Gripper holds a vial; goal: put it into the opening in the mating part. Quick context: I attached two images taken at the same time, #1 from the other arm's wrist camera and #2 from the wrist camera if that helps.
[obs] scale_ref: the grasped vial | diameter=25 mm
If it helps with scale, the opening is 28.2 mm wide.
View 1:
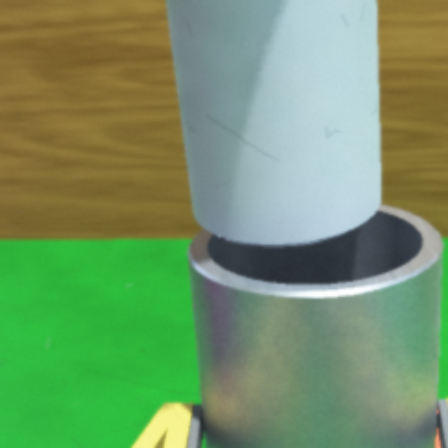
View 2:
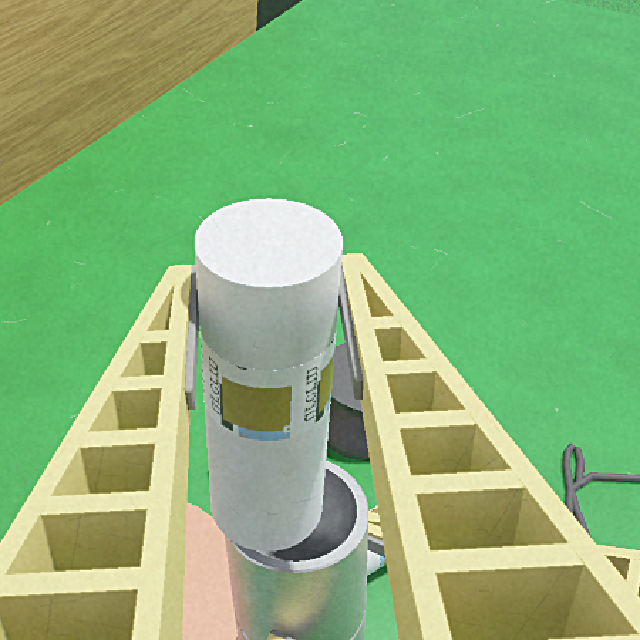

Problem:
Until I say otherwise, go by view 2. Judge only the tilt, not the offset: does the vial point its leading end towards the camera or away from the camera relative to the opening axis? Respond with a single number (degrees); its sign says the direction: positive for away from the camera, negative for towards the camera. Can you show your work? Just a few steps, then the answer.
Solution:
If it were straight, the vial would be seen about 40° from end-on
It's seen about 36° from end-on
Its back end leans 40 - 36 = 4° towards the camera, so its leading end points away from the camera
=> 4

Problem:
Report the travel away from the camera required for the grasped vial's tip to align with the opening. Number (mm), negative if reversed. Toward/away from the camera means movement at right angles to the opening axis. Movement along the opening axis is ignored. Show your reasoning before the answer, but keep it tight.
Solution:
View 2: leading end at (266, 505), opening at (294, 508)
View 1: leading end at (287, 209), opening at (314, 241)
Let g be the gap along the axis, d the offset away from view 2's camera, and s the offset to the right in view 2
s ≈ -6.3 mm
In view 2 it looks 1.0 mm out along the axis: 0.63 g + 0.77 d + 0.02 s = 1.0
In view 1 it looks 4.3 mm out along the axis: 0.93 g + 0.17 d - 0.32 s = 4.3
Solving: g = 2.6 mm, d = -0.6 mm
=> 0.6

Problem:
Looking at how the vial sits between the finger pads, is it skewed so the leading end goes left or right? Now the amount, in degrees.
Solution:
3 deg left

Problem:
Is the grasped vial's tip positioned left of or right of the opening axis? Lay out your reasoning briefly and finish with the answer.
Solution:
Leading end at (266, 505), opening at (294, 508)
Gap along the axis ≈ 2.6 mm
Pushed straight in, it lands at (267, 512)
Its miss has a component of 27.9 px left
Scale that way ≈ 4.4 px/mm
Offset = 27.9 / 4.4 = 6.3 mm
=> Left

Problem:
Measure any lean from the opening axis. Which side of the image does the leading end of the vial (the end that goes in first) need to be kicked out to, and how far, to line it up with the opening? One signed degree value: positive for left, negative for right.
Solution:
-3°

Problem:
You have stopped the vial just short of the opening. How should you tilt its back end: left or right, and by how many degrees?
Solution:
Left, 3°
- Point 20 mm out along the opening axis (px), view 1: (310, 85)
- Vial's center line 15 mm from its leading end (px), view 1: (278, 98)
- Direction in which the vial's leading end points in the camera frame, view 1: [0.06, 0.80, 0.59]
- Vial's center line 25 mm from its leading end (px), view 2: (267, 432)
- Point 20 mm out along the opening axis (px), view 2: (291, 448)
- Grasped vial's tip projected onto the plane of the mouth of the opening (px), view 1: (288, 227)

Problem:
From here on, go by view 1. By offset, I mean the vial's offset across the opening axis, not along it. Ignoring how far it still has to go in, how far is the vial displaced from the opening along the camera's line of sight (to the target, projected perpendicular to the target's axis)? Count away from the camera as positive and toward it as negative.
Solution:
+5.4 mm

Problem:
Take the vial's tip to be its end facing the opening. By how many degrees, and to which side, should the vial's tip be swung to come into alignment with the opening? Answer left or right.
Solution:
2 degrees, left

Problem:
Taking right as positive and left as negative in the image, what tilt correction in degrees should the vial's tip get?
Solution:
-2°
